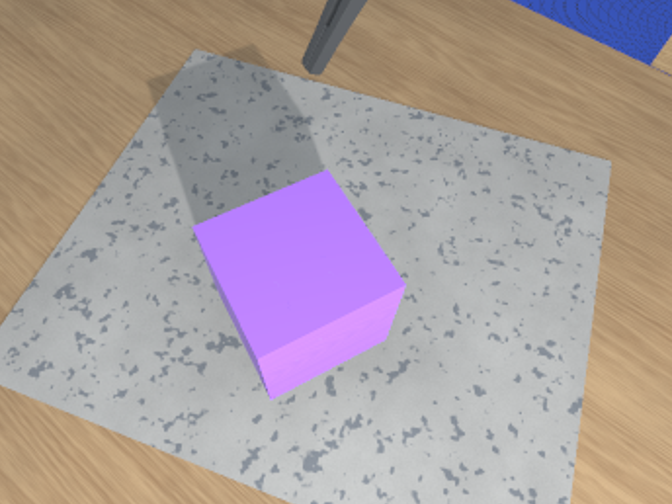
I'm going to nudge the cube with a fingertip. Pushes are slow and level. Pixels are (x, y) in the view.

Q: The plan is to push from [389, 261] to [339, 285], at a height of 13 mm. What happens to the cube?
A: It slides along with almost no turn.
